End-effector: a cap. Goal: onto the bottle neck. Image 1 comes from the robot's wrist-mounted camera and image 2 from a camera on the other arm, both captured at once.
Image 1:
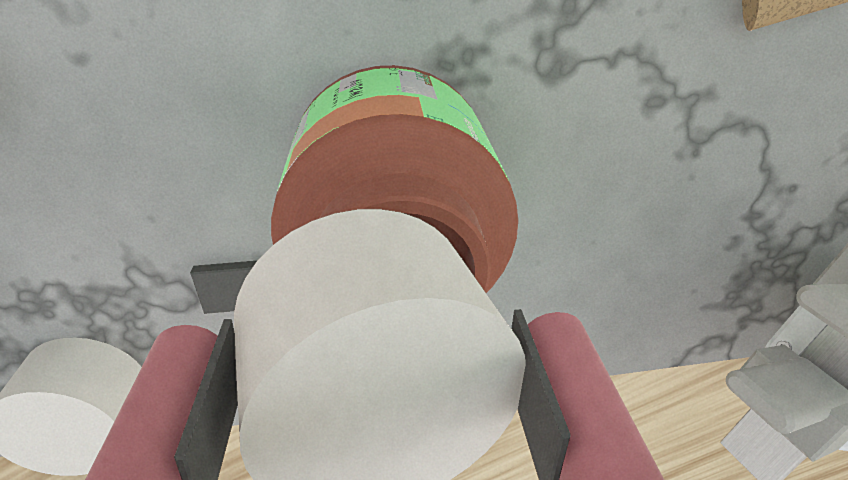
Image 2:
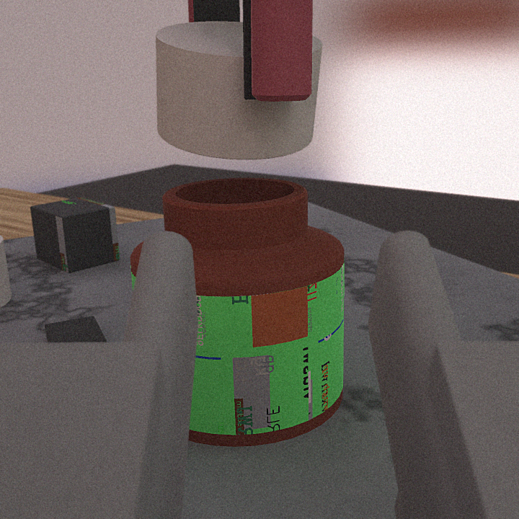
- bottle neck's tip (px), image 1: [400, 278]
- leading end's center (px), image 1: [357, 312]
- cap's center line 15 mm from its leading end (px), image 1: [374, 360]
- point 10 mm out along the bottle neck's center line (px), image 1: [403, 304]
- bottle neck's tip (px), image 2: [235, 190]
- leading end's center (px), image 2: [235, 131]
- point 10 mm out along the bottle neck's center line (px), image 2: [233, 158]
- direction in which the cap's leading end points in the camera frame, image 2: [-0.06, 0.87, 0.49]
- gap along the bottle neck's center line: 17 mm
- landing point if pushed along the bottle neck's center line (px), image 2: [237, 183]
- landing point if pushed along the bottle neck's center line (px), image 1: [358, 266]
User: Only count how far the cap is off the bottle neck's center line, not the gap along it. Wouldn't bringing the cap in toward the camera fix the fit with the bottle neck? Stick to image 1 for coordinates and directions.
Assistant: No
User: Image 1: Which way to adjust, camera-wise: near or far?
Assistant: Far.
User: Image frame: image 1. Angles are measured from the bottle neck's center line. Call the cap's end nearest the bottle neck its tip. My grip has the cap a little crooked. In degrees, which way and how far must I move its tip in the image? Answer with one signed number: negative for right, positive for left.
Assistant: -13.4°
